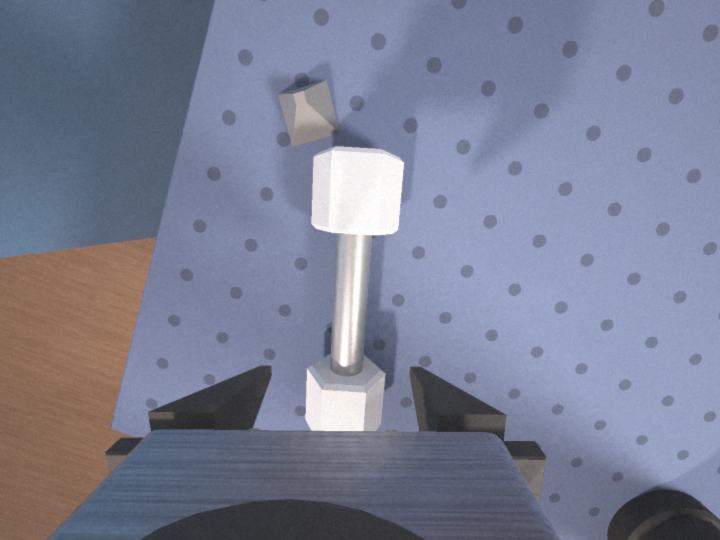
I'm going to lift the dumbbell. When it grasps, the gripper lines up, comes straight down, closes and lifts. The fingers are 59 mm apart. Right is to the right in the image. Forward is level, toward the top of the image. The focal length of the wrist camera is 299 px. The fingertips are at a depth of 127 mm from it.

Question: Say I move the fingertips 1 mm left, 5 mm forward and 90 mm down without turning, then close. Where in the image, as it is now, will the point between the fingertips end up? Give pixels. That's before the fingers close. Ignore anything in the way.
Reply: [348, 297]

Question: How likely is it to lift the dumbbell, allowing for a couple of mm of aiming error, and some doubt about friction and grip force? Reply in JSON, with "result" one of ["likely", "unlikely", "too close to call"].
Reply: {"result": "likely"}

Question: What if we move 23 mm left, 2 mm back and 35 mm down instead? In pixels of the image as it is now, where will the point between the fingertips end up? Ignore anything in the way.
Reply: [303, 339]

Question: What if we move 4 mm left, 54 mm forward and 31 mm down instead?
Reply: [336, 236]
